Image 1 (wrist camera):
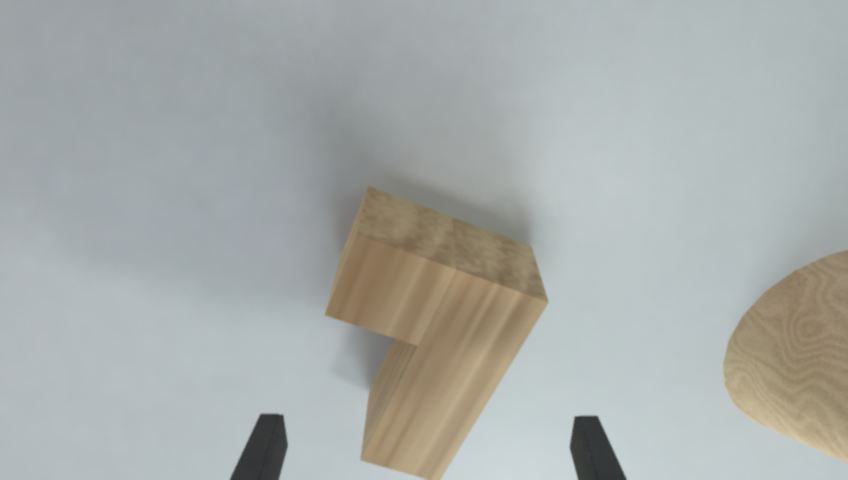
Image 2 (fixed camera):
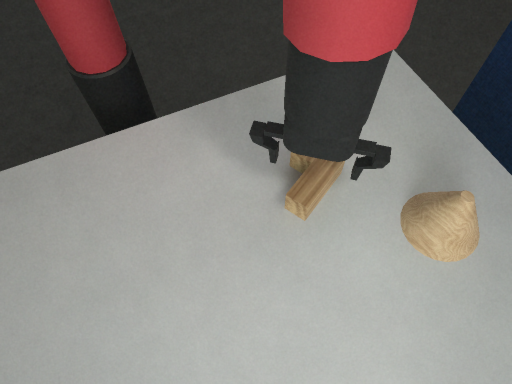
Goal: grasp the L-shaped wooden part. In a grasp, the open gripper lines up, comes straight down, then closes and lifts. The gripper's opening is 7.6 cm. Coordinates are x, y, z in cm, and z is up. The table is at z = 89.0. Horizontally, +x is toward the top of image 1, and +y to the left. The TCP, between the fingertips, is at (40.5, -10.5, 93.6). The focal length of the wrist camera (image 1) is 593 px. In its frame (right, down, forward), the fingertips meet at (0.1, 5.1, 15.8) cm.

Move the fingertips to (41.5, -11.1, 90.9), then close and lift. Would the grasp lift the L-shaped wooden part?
Yes.

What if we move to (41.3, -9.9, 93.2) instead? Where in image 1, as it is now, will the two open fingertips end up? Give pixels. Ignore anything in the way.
(262, 394) and (549, 396)

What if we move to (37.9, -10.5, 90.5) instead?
(314, 413) and (542, 415)
